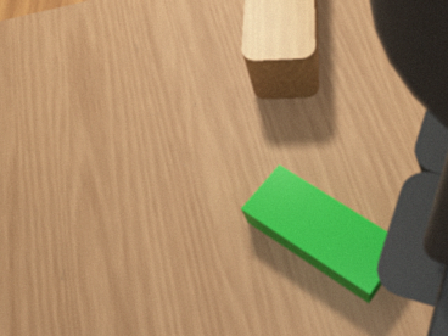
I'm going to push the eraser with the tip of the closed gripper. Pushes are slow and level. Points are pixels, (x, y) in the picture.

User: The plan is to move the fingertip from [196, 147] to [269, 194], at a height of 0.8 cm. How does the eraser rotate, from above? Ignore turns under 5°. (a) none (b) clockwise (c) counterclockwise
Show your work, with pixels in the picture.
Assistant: In the picture, it goes mostly right.
The center of mass is at [322, 232].
The push's line passes through the center of mass.
Pushing right, through the center of mass, slides it with almost no turn.
Answer: a
